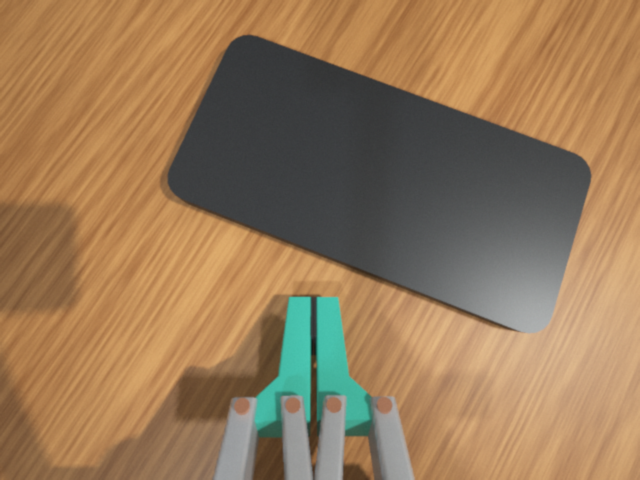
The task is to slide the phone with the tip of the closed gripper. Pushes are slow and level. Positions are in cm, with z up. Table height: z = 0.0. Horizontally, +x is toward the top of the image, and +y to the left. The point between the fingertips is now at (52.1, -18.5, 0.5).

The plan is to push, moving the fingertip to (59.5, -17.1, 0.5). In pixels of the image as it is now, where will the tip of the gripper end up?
(281, 130)

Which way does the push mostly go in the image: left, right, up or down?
up

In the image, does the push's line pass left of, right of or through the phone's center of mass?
Left of it

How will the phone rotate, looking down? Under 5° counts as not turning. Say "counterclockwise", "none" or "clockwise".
clockwise
